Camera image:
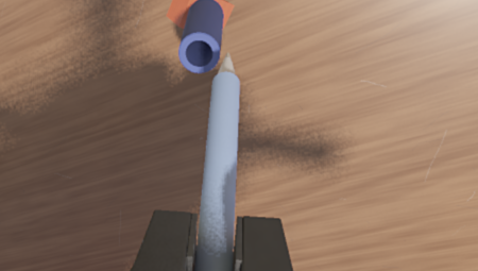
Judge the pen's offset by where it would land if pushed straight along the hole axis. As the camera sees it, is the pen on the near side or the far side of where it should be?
the near side
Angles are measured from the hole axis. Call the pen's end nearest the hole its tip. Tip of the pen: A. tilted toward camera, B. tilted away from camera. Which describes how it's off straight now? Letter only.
A
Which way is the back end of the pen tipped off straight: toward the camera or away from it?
The back end is tipped away from the camera.
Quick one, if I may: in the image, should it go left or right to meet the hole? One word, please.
left
